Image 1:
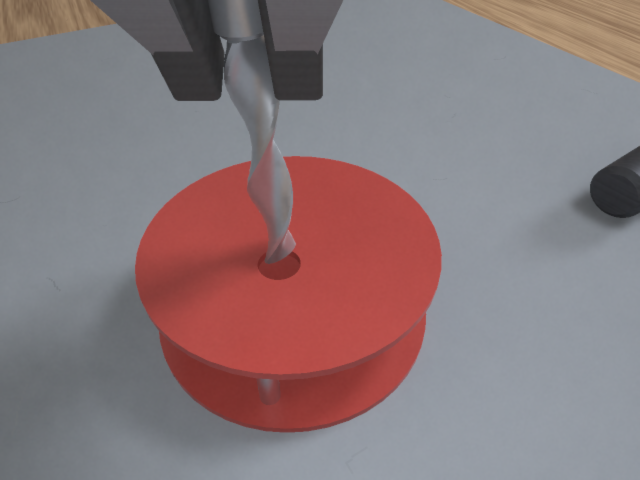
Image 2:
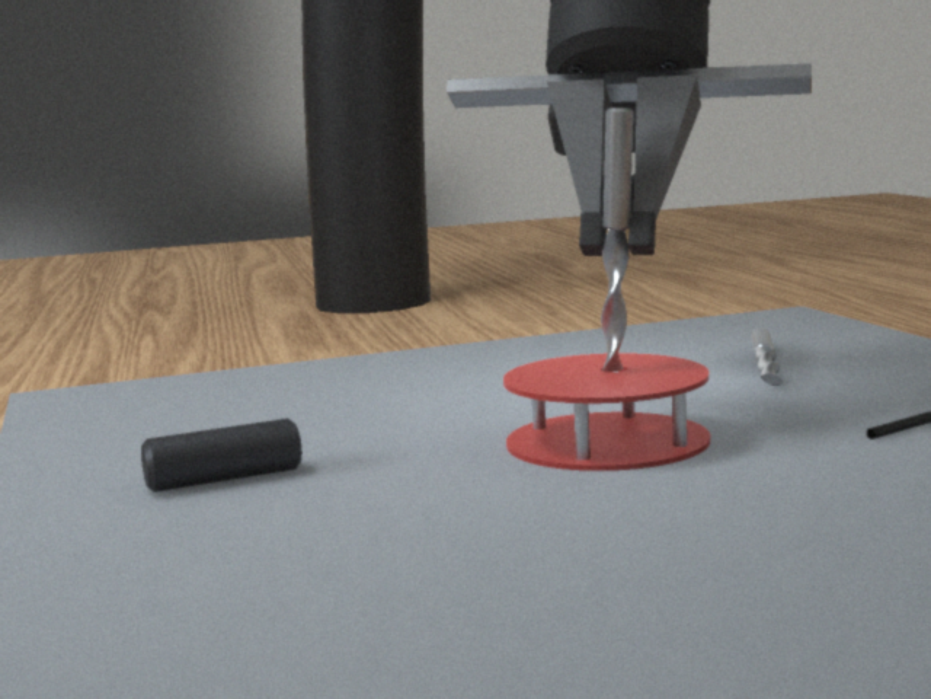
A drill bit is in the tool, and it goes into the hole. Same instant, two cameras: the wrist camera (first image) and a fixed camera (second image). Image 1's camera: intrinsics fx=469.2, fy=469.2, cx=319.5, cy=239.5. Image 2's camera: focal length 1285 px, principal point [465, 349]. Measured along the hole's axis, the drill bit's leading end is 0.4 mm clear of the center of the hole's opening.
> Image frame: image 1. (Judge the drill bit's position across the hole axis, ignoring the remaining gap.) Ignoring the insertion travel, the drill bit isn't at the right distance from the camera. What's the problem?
It's too far from the camera.
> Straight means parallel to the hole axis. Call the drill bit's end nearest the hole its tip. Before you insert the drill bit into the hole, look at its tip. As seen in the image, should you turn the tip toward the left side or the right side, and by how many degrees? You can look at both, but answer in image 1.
The left side, 3 degrees
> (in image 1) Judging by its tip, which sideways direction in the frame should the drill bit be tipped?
Left
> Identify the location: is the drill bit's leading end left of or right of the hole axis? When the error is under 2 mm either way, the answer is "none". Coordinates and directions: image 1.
none
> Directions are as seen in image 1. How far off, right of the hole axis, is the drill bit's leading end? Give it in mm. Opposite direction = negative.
0.5
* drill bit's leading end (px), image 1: [280, 252]
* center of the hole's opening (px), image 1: [279, 263]
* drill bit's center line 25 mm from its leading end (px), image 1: [266, 165]
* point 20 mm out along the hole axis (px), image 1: [273, 197]
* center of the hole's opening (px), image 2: [614, 369]
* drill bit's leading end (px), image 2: [612, 370]
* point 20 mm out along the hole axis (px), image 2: [612, 315]
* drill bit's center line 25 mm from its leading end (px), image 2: [614, 302]
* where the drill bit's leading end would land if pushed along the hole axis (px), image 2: [612, 371]
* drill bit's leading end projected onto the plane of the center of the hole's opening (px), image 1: [280, 253]
